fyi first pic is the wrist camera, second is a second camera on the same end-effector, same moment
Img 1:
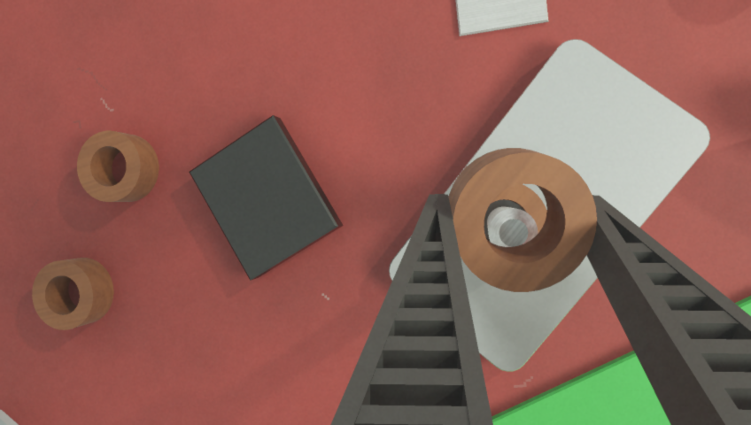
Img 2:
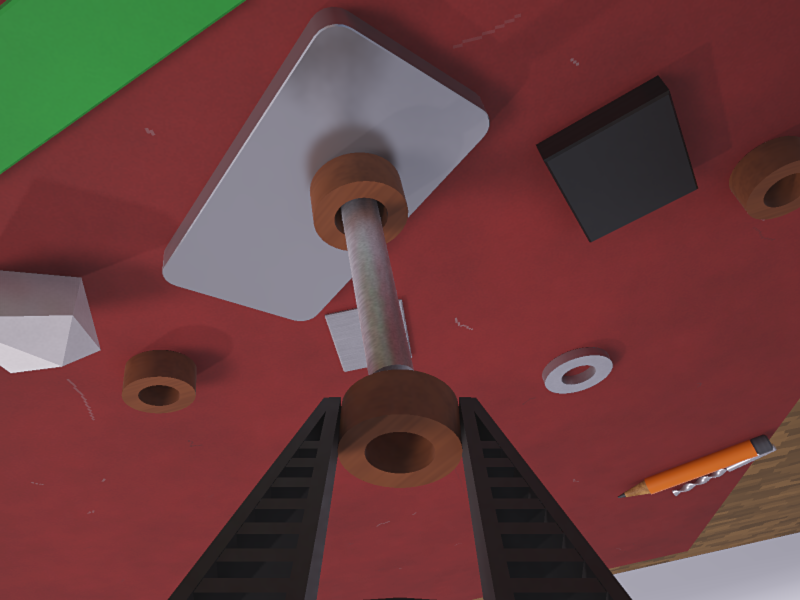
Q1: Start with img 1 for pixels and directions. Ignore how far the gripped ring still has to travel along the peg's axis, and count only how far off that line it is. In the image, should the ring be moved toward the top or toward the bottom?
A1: Bottom

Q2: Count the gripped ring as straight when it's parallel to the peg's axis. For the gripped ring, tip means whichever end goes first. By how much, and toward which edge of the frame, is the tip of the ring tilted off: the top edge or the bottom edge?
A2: 10° toward the top edge

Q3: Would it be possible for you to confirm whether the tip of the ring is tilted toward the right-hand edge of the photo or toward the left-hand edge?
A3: It is tilted toward the left-hand edge.

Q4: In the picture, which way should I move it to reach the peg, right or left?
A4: right

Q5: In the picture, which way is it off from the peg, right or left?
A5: left

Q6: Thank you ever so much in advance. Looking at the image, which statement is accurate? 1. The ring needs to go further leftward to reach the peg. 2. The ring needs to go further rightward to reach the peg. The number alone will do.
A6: 2
